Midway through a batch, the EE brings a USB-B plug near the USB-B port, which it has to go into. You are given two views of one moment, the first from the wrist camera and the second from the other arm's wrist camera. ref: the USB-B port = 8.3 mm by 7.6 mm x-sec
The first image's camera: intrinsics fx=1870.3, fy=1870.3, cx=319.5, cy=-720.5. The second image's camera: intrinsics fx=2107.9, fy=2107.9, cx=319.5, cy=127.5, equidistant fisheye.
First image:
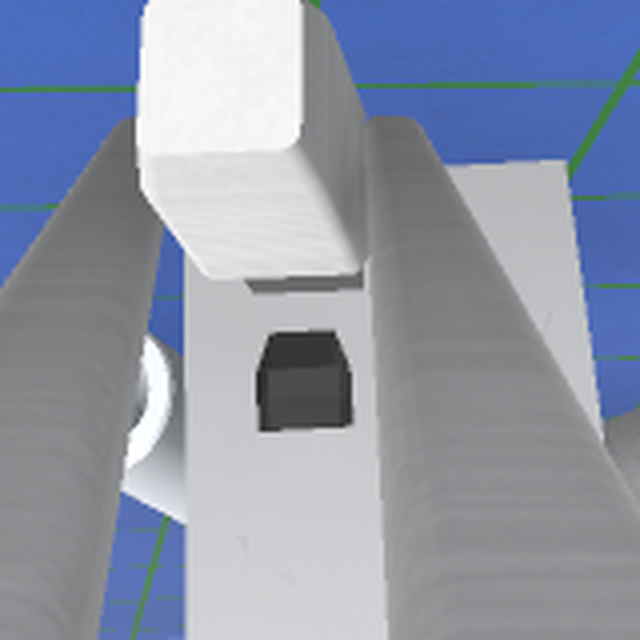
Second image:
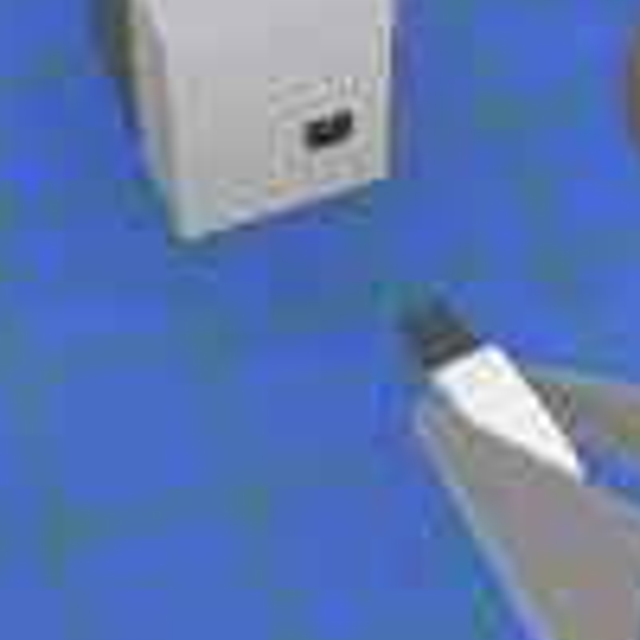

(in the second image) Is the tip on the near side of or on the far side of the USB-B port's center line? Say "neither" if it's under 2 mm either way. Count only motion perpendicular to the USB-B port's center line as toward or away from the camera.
neither
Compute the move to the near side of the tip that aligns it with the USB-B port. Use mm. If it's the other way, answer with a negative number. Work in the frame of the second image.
0
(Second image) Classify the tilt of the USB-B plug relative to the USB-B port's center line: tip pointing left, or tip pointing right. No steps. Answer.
Left
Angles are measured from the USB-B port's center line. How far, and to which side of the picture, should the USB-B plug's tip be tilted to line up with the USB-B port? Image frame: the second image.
8.4° to the right
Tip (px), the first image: (309, 237)
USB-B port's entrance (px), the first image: (303, 379)
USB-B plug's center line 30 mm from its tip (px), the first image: (239, 106)
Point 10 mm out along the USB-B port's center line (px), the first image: (303, 347)
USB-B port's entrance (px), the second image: (328, 132)
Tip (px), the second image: (417, 319)
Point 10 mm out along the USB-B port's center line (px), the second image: (351, 178)
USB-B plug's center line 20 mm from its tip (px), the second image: (489, 417)
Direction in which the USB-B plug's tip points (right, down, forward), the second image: [-0.49, -0.66, 0.57]
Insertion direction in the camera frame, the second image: [-0.37, -0.73, 0.58]
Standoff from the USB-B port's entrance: 38 mm
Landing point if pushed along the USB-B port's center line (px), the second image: (324, 134)
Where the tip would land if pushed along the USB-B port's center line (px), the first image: (311, 375)
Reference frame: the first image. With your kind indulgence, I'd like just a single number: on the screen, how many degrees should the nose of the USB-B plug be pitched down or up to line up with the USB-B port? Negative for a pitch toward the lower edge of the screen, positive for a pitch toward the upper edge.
-2.7°
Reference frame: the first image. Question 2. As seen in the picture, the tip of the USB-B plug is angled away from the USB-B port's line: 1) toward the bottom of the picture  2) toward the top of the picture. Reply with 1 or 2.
2
